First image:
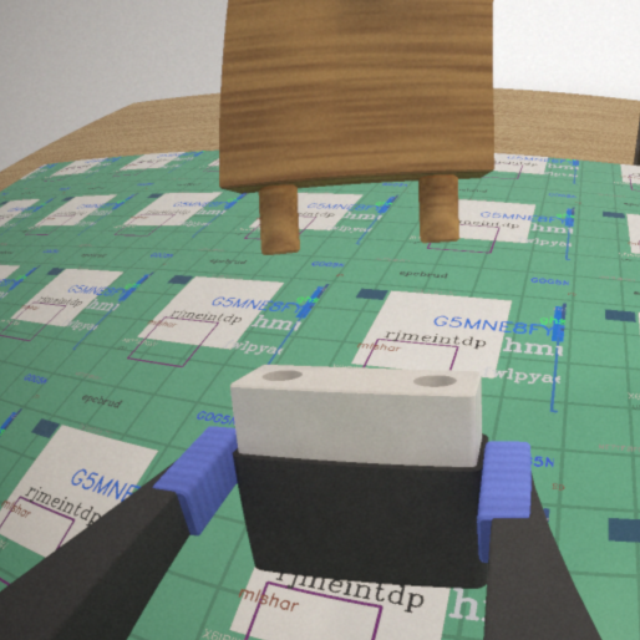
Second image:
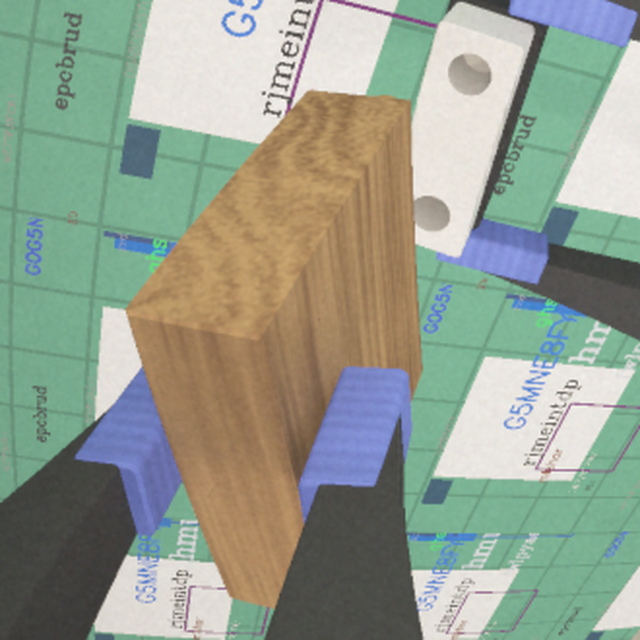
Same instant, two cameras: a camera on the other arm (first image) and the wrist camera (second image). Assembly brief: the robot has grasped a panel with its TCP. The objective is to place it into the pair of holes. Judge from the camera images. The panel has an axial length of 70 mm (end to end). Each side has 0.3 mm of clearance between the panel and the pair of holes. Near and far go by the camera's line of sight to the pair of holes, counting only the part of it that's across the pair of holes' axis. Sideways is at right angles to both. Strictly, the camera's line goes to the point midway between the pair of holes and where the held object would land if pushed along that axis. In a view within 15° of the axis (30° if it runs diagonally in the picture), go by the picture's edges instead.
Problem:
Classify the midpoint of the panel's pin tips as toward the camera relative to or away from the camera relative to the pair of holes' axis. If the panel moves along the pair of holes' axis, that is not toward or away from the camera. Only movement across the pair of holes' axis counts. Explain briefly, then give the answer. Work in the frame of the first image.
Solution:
The first image: tip at [359, 247], pair of holes at [355, 378]
The second image: tip at [392, 199], pair of holes at [448, 147]
Let g be the gap along the axis, d the offset away from the first image's camera, and s the offset to the right in the first image
s ≈ 1.6 mm
In the first image it looks 26.9 mm out along the axis: 0.97 g + 0.26 d = 26.9
In the second image it looks -4.5 mm across the axis (right is positive): -0.87 d - 0.48 s = -4.5
Solving: g = 26.6 mm, d = 4.3 mm
=> away
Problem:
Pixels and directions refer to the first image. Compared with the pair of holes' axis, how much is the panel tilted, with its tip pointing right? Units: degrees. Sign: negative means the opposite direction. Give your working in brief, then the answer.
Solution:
Tip at [359, 247]
50 mm back along its center line: [360, 17]
If it were straight, that would be at [373, 16]
The difference has a component of 13.7 px left
At about 4.6 px/mm, that's 13.7 / 4.6 = 3.0 mm
Its rear end leans asin(3.0 / 50) = 3° that way, so its tip points right
=> 3
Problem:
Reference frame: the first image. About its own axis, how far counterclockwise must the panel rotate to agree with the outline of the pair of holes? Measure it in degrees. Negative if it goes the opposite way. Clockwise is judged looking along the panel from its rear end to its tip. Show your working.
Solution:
Across its tip, its midline runs from [262, 255] to [459, 241]
Matched to the pair of holes, that would run from [270, 254] to [459, 241]
So it's rolled about 14° counterclockwise
=> -14
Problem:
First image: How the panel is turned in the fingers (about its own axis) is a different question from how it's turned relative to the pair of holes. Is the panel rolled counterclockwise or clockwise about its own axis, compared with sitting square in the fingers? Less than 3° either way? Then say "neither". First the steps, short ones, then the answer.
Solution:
Across its tip, its midline runs from [262, 255] to [459, 241]
Square in the fingers, that would run from [262, 255] to [458, 241]
So it's rolled about 1° clockwise
=> neither
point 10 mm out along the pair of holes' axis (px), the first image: [353, 330]
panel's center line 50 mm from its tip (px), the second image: [292, 386]
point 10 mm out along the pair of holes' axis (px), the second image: [437, 168]
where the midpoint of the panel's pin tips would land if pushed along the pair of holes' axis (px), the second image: [428, 139]
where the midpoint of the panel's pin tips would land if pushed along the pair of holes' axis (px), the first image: [362, 372]
